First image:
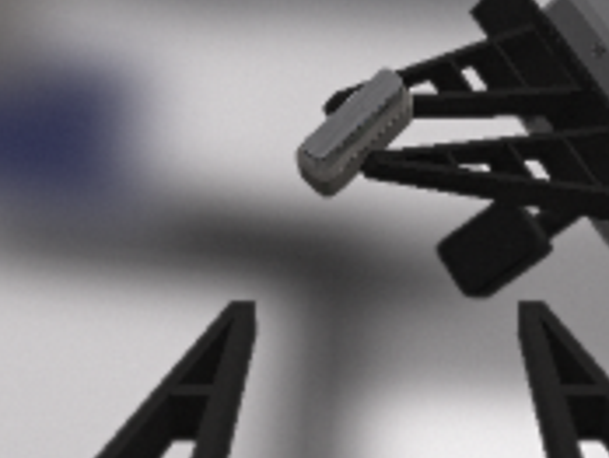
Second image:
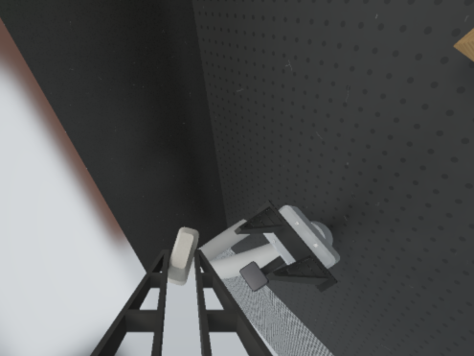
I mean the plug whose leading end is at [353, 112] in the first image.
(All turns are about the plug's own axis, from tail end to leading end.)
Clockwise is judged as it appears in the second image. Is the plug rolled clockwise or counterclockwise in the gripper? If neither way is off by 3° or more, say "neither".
clockwise

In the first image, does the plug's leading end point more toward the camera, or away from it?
toward

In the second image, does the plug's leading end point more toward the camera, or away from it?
away

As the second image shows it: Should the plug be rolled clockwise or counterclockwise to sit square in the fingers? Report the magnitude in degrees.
16° counterclockwise

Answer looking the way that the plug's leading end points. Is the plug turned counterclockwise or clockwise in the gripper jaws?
clockwise
